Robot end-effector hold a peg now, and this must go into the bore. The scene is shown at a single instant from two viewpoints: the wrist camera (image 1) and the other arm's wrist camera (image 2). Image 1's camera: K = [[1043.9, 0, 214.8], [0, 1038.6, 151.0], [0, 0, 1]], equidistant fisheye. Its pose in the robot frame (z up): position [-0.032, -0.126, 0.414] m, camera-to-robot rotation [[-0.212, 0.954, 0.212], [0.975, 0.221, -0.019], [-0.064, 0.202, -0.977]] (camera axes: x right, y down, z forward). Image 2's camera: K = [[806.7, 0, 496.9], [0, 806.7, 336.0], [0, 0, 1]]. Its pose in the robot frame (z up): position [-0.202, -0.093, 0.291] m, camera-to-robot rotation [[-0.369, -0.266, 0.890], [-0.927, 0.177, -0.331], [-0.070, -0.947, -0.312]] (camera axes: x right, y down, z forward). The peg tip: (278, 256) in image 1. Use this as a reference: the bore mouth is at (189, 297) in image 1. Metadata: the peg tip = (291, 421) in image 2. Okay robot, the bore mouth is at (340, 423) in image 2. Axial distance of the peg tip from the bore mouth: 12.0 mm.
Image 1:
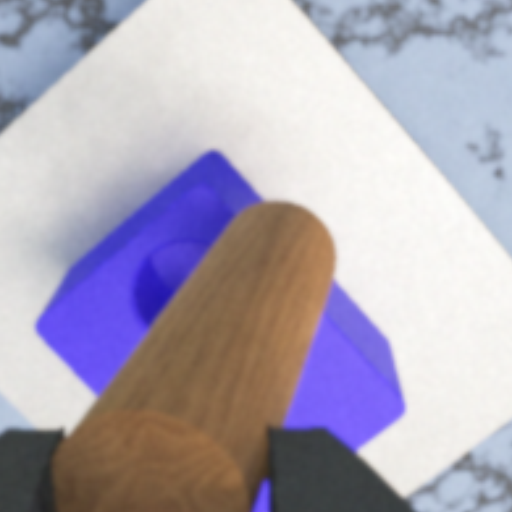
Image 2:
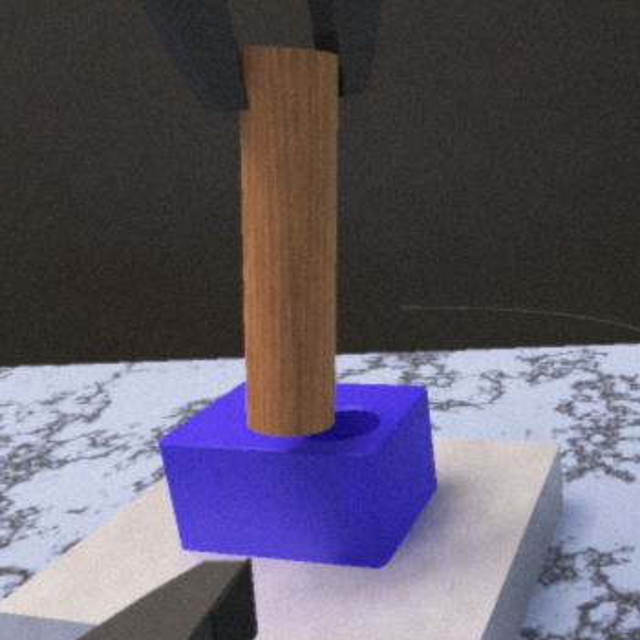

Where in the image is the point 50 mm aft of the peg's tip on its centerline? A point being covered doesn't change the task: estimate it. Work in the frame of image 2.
(290, 259)
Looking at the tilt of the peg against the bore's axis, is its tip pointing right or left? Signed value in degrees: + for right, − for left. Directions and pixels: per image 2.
-8
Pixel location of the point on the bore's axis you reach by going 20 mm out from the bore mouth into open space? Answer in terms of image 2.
(333, 368)
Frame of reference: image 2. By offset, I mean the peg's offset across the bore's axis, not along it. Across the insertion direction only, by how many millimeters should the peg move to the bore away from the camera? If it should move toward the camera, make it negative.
+20 mm
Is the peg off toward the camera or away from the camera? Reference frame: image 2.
toward the camera
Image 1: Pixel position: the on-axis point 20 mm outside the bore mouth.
(181, 327)
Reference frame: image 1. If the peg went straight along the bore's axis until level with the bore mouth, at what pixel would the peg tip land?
(279, 241)
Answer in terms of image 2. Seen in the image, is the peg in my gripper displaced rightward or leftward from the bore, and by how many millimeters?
Leftward, 15 mm
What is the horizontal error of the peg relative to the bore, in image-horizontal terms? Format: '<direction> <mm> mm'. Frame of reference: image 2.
left 15 mm
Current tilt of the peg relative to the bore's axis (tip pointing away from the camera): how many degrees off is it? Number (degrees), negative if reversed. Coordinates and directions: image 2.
-3
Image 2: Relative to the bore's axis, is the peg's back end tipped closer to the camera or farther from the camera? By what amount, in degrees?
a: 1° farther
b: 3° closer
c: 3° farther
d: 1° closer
c
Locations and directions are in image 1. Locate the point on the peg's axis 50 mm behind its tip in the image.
(235, 338)
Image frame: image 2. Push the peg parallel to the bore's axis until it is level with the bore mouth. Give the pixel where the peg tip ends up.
(297, 456)
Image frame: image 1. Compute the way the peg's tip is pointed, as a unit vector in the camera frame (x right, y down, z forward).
[0.21, -0.19, 0.96]
